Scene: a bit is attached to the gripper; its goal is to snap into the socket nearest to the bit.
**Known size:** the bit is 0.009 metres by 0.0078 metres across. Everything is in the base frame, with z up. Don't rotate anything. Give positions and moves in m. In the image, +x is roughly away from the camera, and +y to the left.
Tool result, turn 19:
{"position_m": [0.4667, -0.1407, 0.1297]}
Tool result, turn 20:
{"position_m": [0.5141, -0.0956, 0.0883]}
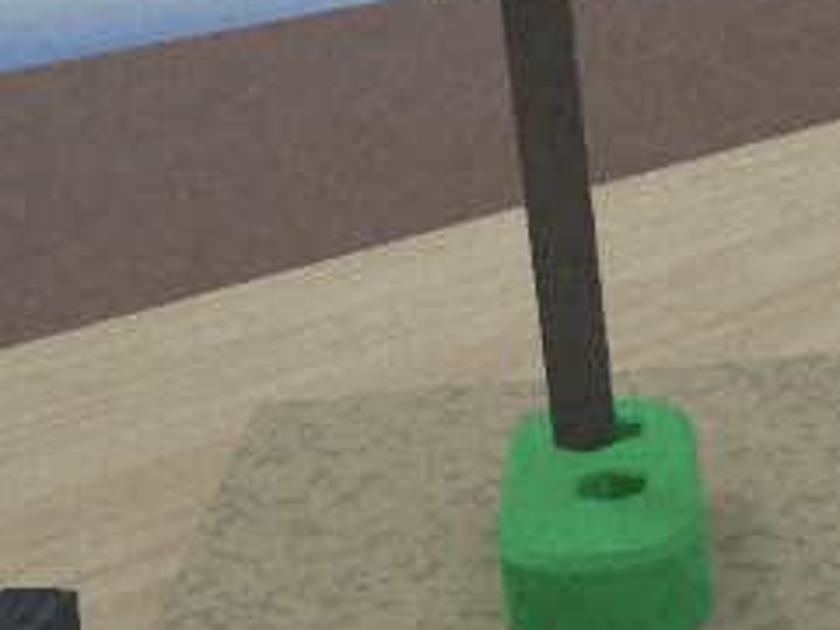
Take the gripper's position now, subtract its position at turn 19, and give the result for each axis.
[0.0474, 0.0451, -0.0414]
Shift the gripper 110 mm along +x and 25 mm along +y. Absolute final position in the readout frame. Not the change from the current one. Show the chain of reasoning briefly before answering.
Now at [0.5141, -0.0956, 0.0883]
Move by [0.1100, 0.0250, 0.0000]
x: 0.5141 + 0.1100 = 0.6241
y: -0.0956 + 0.0250 = -0.0706
z: 0.0883 + 0.0000 = 0.0883
So: [0.6241, -0.0706, 0.0883]
